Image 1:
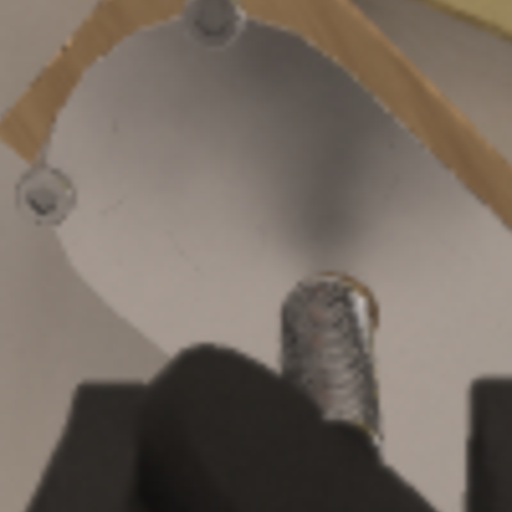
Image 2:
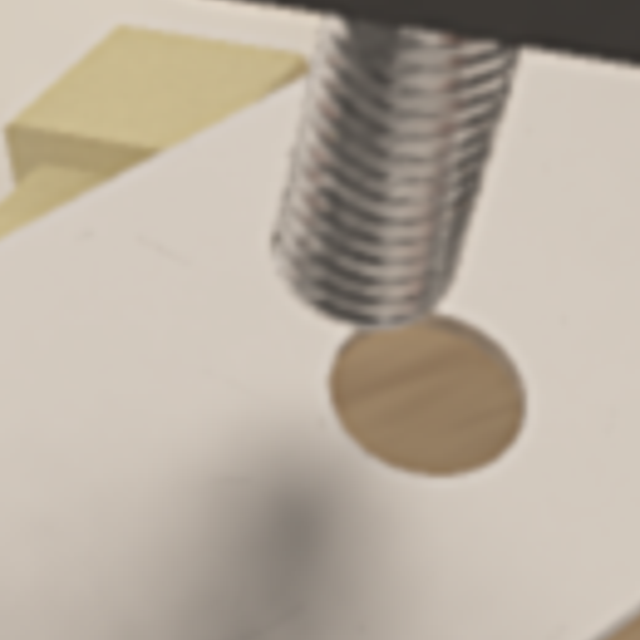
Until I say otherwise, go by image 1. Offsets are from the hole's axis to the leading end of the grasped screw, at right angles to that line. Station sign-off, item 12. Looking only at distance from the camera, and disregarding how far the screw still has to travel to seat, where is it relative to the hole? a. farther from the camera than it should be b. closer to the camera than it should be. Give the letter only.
b
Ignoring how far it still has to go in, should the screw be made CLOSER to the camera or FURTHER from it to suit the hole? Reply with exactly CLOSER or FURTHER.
FURTHER
